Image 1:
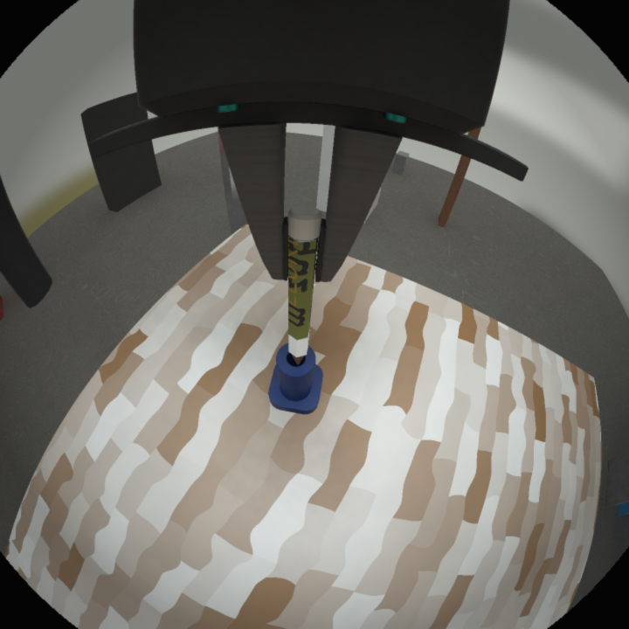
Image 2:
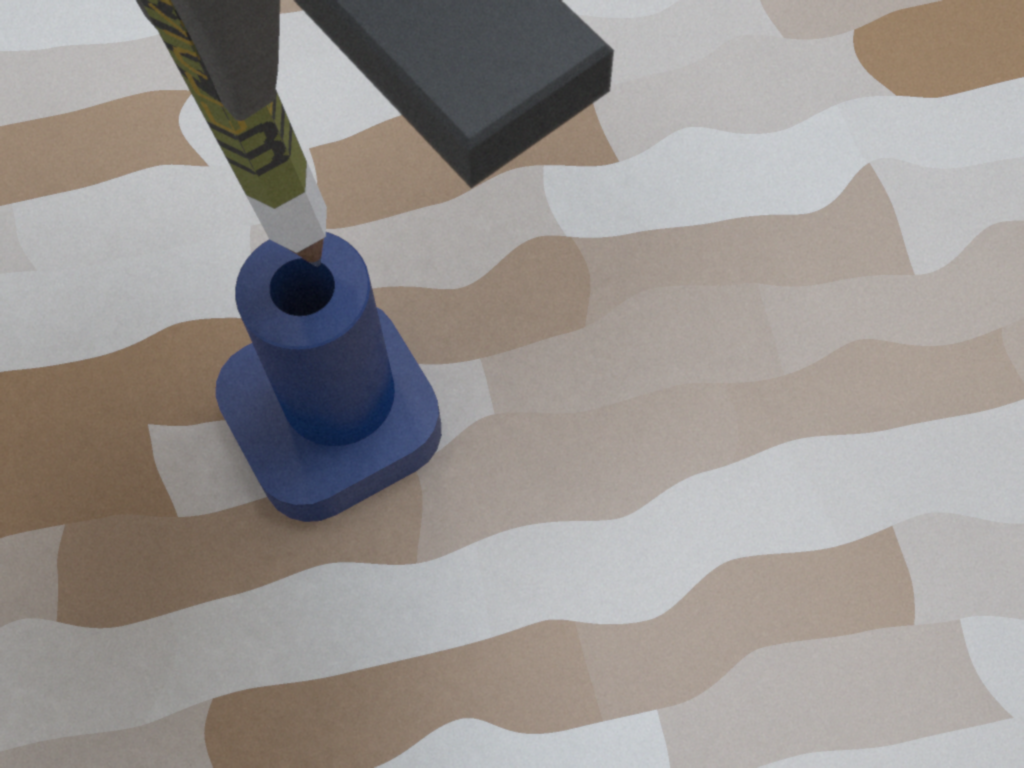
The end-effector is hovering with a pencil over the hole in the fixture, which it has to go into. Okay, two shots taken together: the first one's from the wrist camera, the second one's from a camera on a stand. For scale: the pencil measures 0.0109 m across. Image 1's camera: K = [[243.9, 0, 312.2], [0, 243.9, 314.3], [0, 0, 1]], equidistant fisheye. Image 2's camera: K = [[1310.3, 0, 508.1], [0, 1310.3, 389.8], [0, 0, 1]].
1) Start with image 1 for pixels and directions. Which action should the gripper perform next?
Tilt the pencil's upper end 5° nearer to the camera, pivoting on its bottom. Shift the pencil 1.2 mm to the left and 4.5 mm further from the camera. Then guide it straight in.
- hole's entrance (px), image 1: [296, 358]
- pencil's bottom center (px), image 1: [297, 363]
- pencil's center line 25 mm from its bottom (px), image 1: [298, 338]
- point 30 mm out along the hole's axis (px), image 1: [296, 329]
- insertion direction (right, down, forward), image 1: [-0.07, 0.62, 0.79]
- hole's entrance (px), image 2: [302, 286]
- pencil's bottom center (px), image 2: [317, 263]
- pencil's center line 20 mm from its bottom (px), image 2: [291, 209]
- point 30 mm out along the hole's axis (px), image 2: [271, 197]
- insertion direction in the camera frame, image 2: [0.01, 0.39, 0.92]
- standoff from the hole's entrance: 1.4 mm
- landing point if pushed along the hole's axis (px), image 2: [318, 267]
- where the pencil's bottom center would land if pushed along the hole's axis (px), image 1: [297, 364]
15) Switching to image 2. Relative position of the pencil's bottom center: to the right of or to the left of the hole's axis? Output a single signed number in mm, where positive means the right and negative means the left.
3.8
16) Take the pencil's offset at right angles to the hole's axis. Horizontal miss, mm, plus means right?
3.8 mm
